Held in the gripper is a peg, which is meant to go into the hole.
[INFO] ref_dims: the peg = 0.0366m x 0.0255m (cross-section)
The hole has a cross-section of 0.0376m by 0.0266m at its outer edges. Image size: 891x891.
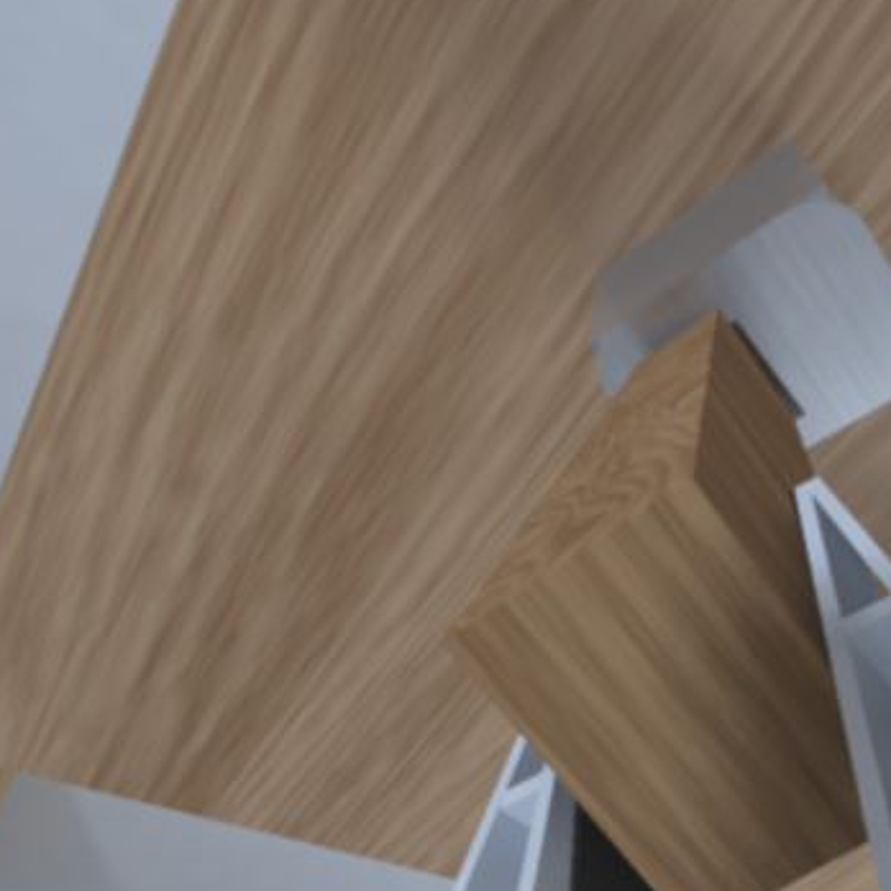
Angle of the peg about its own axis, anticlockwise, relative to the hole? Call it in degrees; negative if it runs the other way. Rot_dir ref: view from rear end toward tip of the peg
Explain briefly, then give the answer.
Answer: Across its tip, its midline runs from x=678, y=417 to x=757, y=364
Matched to the hole, that would run from x=678, y=417 to x=757, y=364
So it's rolled about 0°
Answer: 0
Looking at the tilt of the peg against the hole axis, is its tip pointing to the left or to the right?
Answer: Right
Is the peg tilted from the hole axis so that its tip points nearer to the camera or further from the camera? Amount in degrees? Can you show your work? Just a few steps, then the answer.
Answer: Tip at x=717, y=391
50 mm back along its center line: x=713, y=440
If it were straight, that would be at x=739, y=512
The difference has a component of 66.1 px nearer to the camera
At about 3.79 px/mm, that's 66.1 / 3.79 = 17.4 mm
Its rear end leans asin(17.4 / 50) = 20° that way, so its tip points further from the camera
Answer: 20° further
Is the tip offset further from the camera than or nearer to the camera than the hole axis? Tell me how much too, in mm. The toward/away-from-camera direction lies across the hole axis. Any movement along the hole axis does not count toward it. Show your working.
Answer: Tip at x=717, y=391, hole at x=733, y=393
Gap along the axis ≈ 9.1 mm
Pushed straight in, it lands at x=714, y=374
Its miss has a component of 22.9 px nearer to the camera
Scale that way ≈ 3.07 px/mm
Offset = 22.9 / 3.07 = 7.5 mm
Answer: 7.5 mm nearer
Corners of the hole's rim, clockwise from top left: x=655, y=371, x=736, y=319, x=806, y=414, x=730, y=459
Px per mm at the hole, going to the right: 3.5
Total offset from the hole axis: 8.5 mm
